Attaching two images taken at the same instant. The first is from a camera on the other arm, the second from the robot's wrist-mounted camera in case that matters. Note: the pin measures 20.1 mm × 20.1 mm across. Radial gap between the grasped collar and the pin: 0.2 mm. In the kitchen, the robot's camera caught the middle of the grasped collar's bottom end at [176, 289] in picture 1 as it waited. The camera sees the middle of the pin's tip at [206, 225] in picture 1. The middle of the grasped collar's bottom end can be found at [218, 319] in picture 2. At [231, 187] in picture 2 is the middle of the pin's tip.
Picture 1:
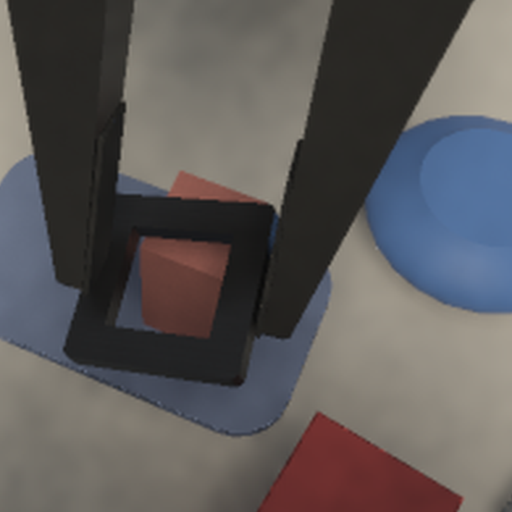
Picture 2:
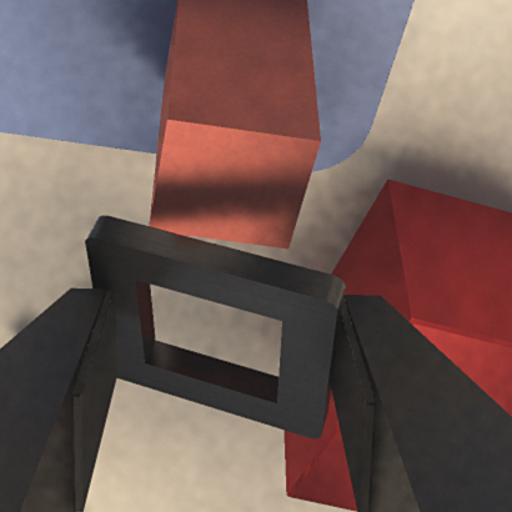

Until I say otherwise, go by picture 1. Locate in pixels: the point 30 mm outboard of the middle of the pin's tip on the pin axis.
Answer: [212, 139]
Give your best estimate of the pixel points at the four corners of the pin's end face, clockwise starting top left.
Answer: [180, 170], [270, 203], [234, 284], [140, 247]
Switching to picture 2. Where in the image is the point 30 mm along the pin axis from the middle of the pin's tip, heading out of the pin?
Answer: [228, 367]
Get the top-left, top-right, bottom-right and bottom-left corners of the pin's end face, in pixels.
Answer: [167, 119], [321, 141], [288, 249], [148, 230]
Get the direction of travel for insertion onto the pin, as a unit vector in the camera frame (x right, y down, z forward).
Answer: [0.04, -0.64, 0.77]
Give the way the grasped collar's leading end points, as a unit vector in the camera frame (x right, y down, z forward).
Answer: [0.35, -0.68, 0.65]
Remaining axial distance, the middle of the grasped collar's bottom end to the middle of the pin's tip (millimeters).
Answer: 7 mm
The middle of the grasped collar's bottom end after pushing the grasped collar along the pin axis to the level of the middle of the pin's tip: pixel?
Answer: [219, 283]
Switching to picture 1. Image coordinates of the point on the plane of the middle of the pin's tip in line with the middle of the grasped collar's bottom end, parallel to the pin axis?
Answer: [175, 305]
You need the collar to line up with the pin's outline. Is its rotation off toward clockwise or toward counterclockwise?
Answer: It's off toward counterclockwise.
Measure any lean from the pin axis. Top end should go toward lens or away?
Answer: away
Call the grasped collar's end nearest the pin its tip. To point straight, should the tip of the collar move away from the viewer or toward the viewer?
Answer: toward
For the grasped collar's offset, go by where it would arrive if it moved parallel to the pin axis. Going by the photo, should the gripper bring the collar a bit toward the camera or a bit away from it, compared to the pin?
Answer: A bit away from the camera, 18 mm.
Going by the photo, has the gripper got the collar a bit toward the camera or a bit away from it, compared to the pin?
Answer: A bit toward the camera, 18 mm.
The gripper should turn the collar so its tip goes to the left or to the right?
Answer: So the tip goes to the left.
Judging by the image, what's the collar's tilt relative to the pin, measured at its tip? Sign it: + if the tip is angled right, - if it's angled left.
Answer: 19°
